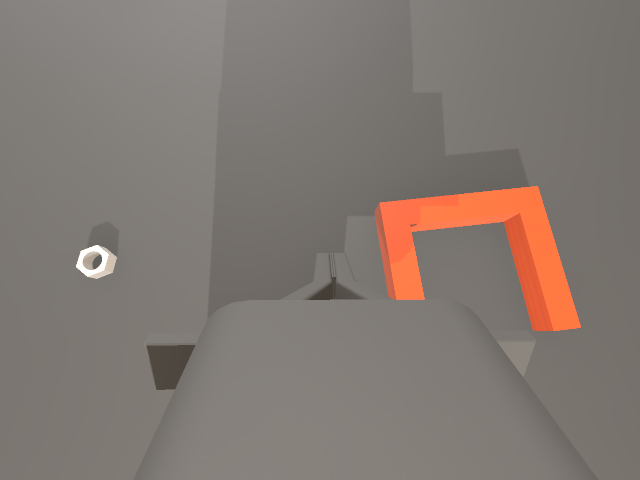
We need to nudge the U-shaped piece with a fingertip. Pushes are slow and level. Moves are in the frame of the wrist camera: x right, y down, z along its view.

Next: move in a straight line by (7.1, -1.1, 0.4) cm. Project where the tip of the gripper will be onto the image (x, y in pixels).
(454, 246)

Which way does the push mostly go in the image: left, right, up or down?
right

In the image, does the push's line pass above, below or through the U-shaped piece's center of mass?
Through it

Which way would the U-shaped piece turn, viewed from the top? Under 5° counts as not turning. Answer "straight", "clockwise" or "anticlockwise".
straight

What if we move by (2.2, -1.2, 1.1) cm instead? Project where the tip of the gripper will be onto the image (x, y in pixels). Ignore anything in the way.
(367, 242)
